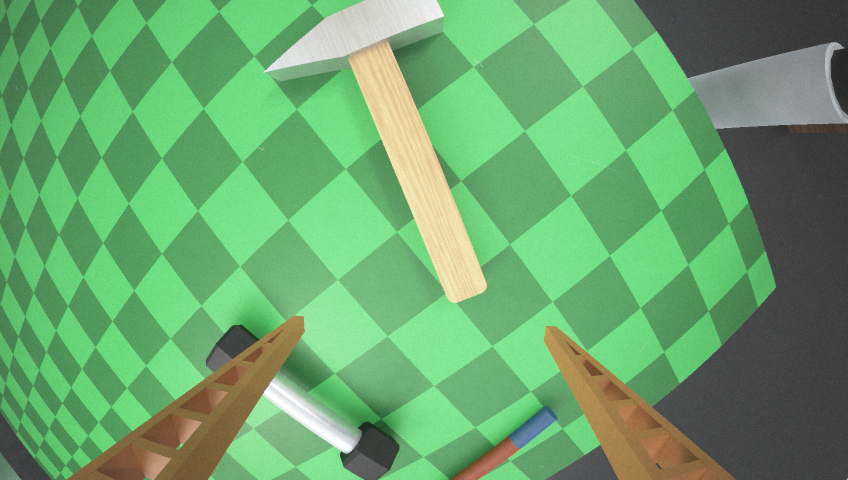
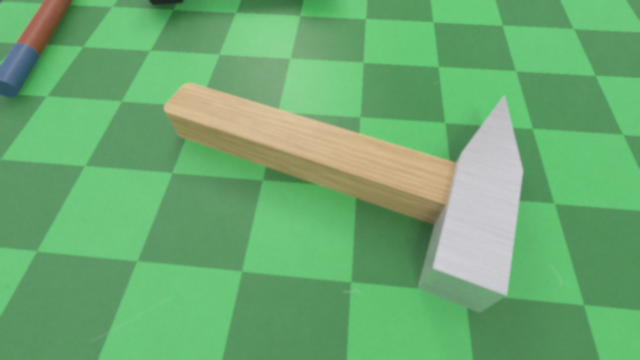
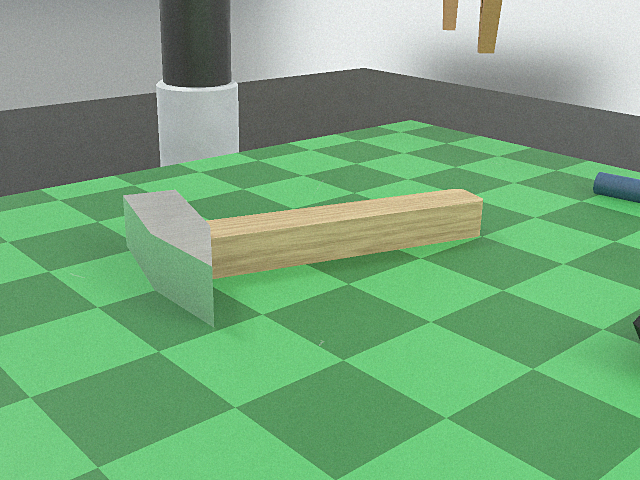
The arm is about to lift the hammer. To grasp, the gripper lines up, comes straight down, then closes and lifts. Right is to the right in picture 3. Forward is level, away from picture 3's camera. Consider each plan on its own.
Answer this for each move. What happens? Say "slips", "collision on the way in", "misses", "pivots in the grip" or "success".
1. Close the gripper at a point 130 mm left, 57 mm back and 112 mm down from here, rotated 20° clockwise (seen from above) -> slips
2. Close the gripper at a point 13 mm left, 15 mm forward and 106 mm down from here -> pivots in the grip
